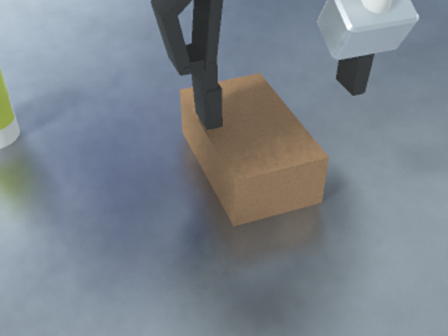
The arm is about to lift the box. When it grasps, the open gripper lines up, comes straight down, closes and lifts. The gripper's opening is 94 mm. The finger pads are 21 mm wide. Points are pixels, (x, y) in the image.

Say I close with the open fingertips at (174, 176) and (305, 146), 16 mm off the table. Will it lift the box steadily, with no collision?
Yes
